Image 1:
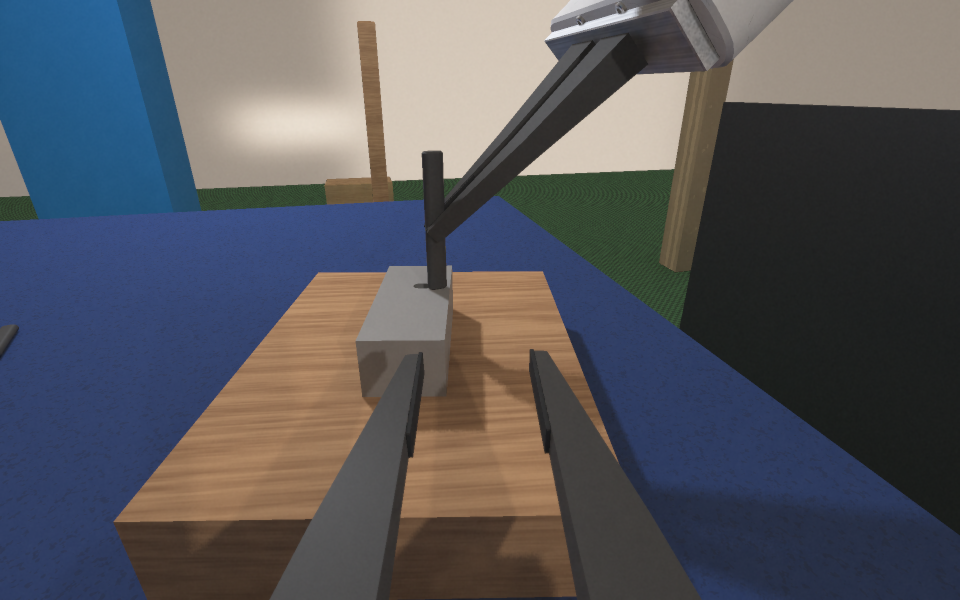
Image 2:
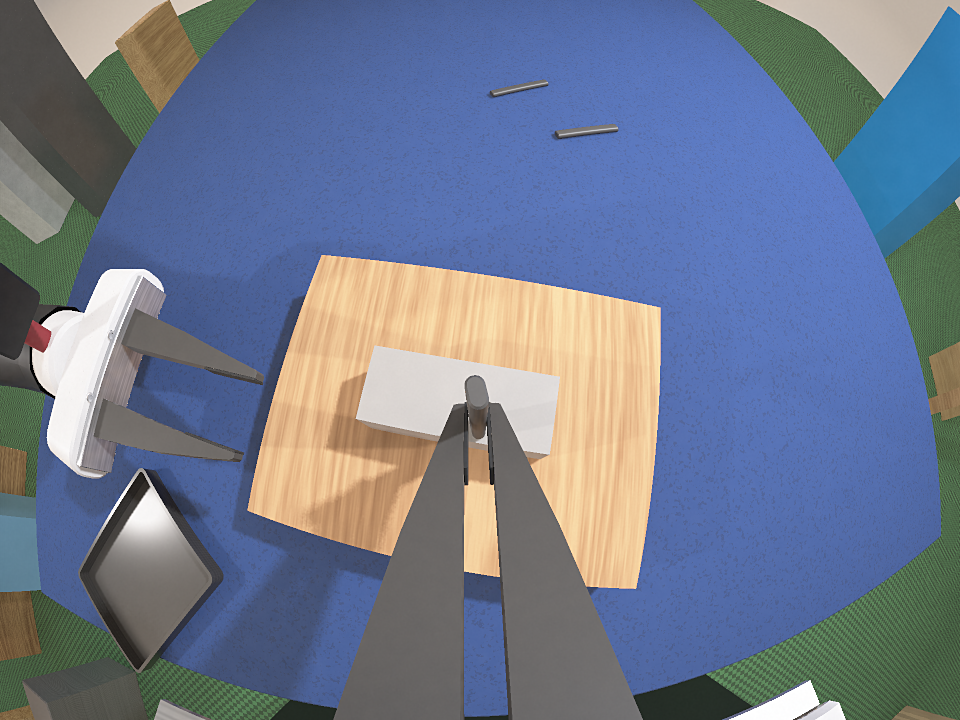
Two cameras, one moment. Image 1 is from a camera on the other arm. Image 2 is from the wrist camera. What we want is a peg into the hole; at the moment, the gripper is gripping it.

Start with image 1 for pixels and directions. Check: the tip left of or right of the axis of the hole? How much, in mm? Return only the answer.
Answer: 6.1 mm right
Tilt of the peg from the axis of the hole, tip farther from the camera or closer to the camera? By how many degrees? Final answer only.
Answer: 0°
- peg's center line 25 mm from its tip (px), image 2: (477, 416)
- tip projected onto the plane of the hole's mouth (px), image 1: (437, 287)
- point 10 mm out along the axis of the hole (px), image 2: (487, 408)
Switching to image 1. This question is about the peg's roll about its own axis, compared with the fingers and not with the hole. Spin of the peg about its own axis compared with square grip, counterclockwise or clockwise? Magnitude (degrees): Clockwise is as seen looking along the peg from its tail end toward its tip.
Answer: 12° counterclockwise
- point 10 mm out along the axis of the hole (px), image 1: (422, 264)
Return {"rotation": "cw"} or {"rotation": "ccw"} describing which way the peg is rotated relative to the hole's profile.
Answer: {"rotation": "ccw"}
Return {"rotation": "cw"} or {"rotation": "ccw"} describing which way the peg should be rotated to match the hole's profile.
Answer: {"rotation": "cw"}
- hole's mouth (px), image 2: (487, 413)
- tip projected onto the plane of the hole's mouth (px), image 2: (477, 428)
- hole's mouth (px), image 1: (423, 285)
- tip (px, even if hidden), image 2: (477, 428)
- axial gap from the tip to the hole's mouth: 0.1 mm
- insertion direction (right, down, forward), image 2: [0.00, 0.32, 0.95]
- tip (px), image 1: (437, 287)
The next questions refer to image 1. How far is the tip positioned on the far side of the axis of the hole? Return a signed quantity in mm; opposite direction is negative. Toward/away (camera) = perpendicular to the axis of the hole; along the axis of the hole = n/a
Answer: -3.2
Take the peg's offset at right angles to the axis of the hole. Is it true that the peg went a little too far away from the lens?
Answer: No
